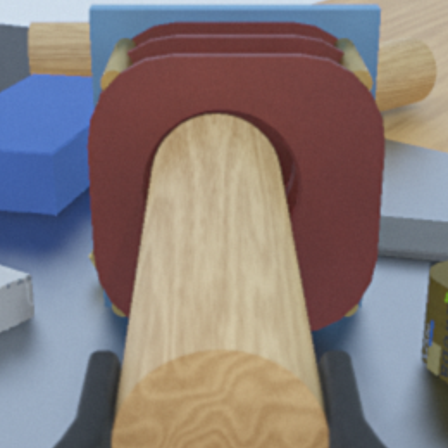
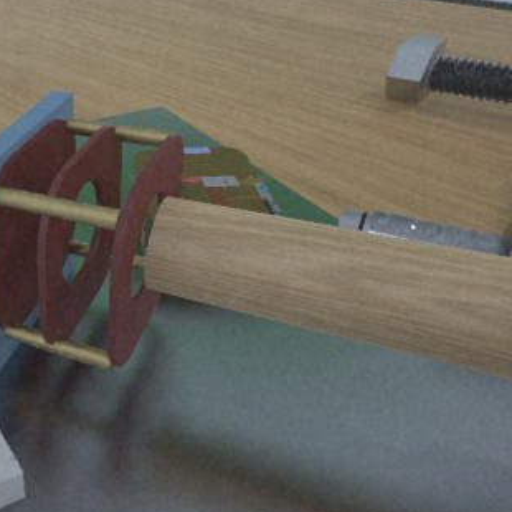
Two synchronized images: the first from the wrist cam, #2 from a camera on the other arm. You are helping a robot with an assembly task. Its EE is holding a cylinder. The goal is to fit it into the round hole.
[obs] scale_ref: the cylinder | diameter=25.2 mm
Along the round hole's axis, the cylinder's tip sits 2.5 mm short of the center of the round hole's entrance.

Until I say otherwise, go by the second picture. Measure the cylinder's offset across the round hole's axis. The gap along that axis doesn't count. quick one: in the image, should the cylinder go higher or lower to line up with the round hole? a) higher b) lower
b

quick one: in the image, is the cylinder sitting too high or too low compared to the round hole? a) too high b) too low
a

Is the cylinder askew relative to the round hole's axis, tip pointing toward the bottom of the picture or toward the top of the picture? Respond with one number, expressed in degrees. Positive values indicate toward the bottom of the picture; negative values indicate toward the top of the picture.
0.2

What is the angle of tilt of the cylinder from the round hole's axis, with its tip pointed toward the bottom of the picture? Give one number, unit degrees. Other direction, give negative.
0.2

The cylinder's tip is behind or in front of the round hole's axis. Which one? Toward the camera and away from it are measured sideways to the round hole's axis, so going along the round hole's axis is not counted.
In front
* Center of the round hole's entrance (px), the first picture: (222, 190)
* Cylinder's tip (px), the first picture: (216, 179)
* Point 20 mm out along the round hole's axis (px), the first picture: (222, 223)
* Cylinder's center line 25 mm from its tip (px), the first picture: (216, 221)
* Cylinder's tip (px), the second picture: (158, 242)
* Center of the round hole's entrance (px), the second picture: (149, 247)
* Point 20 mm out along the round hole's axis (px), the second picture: (226, 264)
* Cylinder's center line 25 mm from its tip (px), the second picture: (258, 264)
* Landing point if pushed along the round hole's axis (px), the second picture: (149, 240)
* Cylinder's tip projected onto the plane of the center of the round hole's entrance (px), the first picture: (216, 175)

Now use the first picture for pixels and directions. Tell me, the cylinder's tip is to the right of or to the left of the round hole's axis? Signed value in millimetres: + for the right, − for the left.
-1.2
